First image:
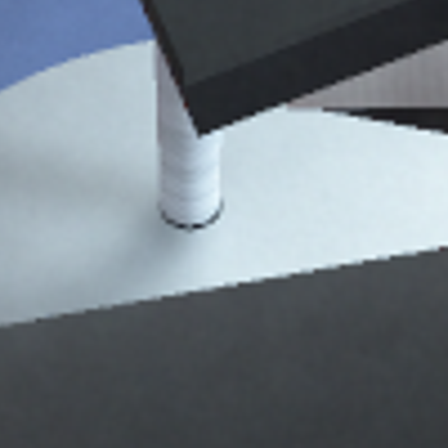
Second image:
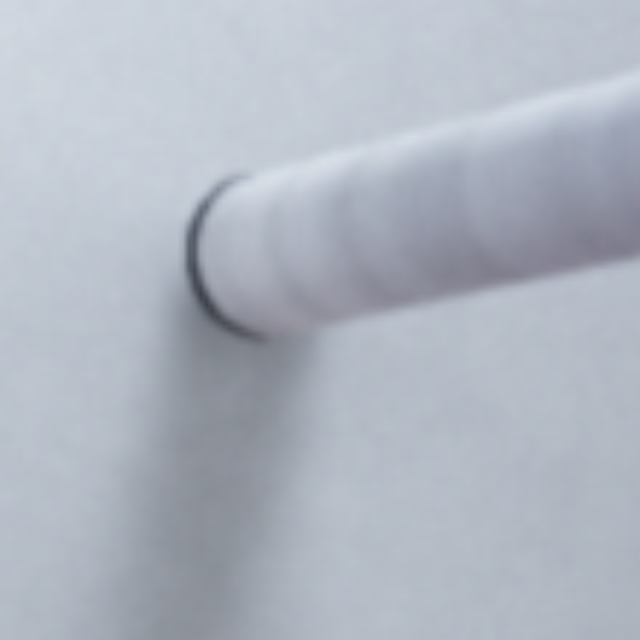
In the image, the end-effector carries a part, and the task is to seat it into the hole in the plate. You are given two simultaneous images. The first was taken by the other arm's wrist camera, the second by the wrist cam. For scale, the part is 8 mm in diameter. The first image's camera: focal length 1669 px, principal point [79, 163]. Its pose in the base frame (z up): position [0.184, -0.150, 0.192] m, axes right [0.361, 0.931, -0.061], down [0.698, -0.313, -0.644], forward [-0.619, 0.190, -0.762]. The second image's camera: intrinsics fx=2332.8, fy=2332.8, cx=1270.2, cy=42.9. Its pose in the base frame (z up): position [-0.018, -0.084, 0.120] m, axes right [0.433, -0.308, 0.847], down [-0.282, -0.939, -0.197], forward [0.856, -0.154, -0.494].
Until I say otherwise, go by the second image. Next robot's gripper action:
It's lined up and straight, so push it straight in.
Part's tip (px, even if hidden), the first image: [189, 204]
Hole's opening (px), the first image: [190, 205]
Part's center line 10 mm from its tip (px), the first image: [189, 156]
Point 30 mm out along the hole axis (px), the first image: [188, 48]
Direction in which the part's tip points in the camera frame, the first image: [0.06, 0.64, 0.77]
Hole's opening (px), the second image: [260, 256]
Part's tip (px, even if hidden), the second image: [262, 257]
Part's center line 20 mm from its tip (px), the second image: [544, 189]
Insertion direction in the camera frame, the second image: [-0.85, 0.20, 0.49]
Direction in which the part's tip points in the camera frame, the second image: [-0.85, 0.20, 0.49]
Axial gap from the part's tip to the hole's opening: 0.2 mm
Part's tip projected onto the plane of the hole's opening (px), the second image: [260, 258]
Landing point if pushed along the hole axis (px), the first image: [190, 205]
